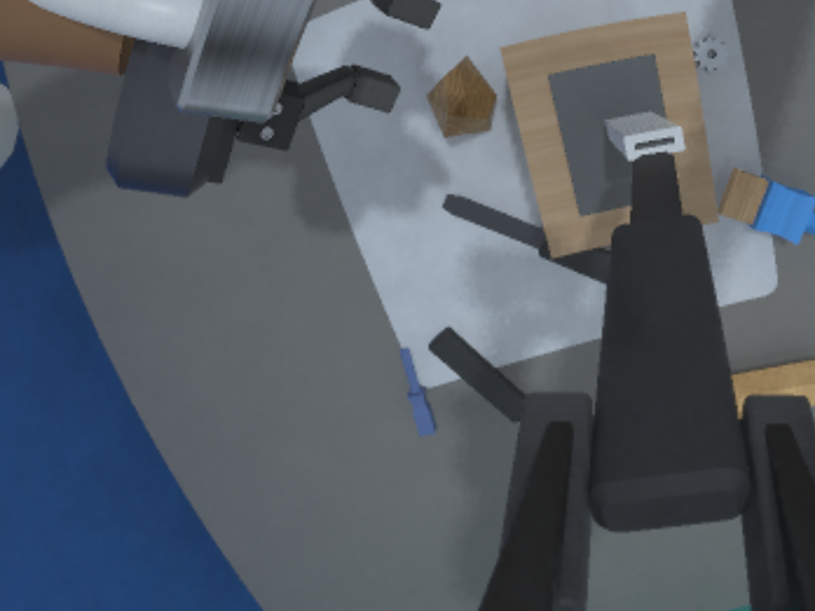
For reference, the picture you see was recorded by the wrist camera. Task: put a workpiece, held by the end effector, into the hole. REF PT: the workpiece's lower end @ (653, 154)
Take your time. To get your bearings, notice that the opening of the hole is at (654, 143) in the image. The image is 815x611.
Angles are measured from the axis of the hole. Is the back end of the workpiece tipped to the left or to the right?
left
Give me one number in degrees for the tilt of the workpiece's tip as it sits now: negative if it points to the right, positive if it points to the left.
-9°
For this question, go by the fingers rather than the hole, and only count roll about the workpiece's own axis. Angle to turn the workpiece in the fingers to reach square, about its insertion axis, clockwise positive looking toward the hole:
+10°
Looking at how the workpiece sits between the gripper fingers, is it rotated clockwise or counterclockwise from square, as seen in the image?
Counterclockwise
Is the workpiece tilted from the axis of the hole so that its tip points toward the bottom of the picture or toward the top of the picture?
up
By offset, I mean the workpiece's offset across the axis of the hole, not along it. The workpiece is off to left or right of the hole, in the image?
Left
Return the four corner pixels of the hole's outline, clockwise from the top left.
(634, 143), (674, 136), (675, 143), (635, 150)
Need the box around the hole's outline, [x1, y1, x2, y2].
[634, 136, 675, 150]
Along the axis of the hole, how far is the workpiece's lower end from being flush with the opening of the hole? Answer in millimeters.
Can't tell exactly when looking along the axis: roughly 3 to 27 mm. A look from the side would help.
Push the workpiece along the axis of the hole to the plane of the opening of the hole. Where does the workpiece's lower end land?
(647, 149)
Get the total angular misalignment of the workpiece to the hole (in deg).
12 degrees
